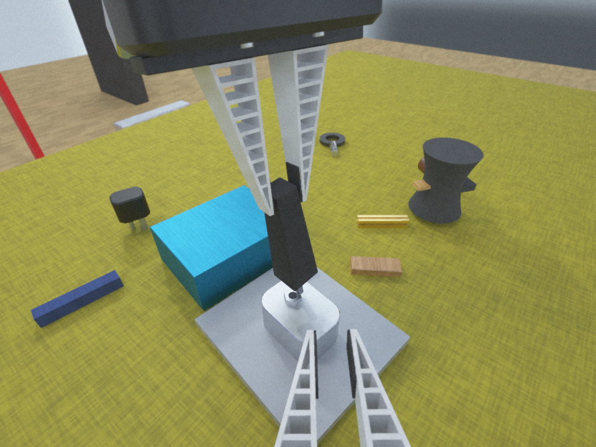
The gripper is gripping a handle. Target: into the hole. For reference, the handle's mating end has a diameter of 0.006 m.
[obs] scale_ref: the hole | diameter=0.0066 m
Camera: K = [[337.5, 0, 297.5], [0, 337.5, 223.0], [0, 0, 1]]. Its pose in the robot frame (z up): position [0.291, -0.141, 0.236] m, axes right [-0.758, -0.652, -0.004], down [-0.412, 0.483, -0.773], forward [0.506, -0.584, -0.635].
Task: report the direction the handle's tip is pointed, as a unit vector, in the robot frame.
[-0.06, -0.12, -0.99]

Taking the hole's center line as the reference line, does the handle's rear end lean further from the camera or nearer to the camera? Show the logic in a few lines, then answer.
Tip at [299, 291]
50 mm back along its center line: [290, 244]
If it were straight, that would be at [299, 241]
The difference has a component of 2.8 px nearer to the camera
At about 1.06 px/mm, that's 2.8 / 1.06 = 2.6 mm
Its rear end leans asin(2.6 / 50) = 3° that way, so its tip points further from the camera
So: Nearer

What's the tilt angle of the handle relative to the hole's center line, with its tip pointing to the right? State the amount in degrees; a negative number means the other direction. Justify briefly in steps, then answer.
Tip at [299, 291]
50 mm back along its center line: [290, 244]
If it were straight, that would be at [299, 241]
The difference has a component of 9.6 px to the left
At about 1.57 px/mm, that's 9.6 / 1.57 = 6.1 mm
Its rear end leans asin(6.1 / 50) = 7° that way, so its tip points to the right
So: 7

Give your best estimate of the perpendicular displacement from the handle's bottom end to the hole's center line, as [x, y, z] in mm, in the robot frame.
[1.7, 5.6, 0.0]

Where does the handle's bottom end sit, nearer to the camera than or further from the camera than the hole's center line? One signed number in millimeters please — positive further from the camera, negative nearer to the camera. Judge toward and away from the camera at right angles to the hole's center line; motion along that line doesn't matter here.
3.1

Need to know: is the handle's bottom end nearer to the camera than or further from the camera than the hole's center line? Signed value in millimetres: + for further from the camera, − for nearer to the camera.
3.1

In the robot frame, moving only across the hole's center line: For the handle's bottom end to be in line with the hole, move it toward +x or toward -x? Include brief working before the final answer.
Move to the right ≈ -5.0 mm, along [-0.75, -0.66, 0.00]
Move further from the camera ≈ -3.1 mm, along [0.66, -0.75, 0.00]
x: -5.0 × -0.75 + -3.1 × 0.66 = 1.7 mm
So: +x

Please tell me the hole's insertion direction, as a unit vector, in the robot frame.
[0.00, 0.00, -1.00]

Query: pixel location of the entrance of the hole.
[292, 295]

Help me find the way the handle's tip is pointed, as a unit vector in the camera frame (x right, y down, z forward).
[0.12, 0.73, 0.67]

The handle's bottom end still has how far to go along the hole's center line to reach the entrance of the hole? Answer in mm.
0.5 mm

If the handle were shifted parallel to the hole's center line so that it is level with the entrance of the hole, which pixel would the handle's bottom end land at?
[299, 291]

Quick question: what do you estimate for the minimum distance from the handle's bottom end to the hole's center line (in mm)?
5.9 mm

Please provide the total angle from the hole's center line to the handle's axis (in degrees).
8°
